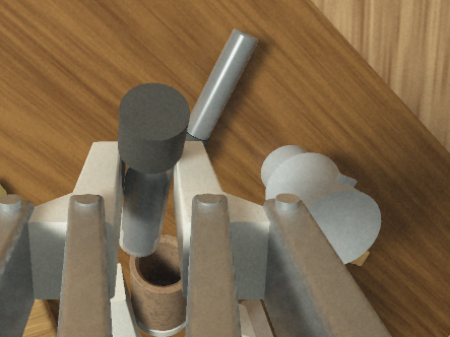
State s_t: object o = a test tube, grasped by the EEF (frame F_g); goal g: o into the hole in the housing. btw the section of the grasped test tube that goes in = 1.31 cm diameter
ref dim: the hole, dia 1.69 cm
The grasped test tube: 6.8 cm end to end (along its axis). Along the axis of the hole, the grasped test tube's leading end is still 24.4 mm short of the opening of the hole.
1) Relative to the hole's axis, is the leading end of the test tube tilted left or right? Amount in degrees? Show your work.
Leading end at (139, 238)
50 mm back along its center line: (149, 153)
If it were straight, that would be at (137, 134)
The difference has a component of 12.8 px right
At about 4.07 px/mm, that's 12.8 / 4.07 = 3.1 mm
Its tail end leans asin(3.1 / 50) = 4° that way, so its leading end points left
Answer: Left, 4°

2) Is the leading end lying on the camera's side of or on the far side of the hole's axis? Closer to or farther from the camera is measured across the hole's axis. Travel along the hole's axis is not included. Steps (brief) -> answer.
Leading end at (139, 238), hole at (163, 262)
Gap along the axis ≈ 24.4 mm
Pushed straight in, it lands at (139, 276)
Its miss has a component of 14.4 px towards the camera
Scale that way ≈ 2.62 px/mm
Offset = 14.4 / 2.62 = 5.5 mm
Answer: Camera's side

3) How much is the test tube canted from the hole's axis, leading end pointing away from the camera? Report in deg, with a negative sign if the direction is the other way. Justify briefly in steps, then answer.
If it were straight, the test tube would be seen about 31° from end-on
It's seen about 25° from end-on
Its tail end leans 31 - 25 = 6° towards the camera, so its leading end points away from the camera
Answer: 6

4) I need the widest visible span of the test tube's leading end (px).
38 px

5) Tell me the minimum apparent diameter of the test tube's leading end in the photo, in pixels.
35 px

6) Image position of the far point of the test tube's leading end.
(139, 221)

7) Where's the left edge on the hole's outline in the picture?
(138, 261)

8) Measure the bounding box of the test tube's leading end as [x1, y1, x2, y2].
[120, 221, 157, 256]

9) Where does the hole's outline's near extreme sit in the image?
(163, 284)

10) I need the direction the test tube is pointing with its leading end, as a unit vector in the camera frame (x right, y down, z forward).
[-0.04, 0.54, 0.84]

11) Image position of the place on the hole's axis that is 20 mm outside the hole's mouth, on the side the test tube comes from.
(164, 231)

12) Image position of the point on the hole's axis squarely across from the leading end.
(164, 224)
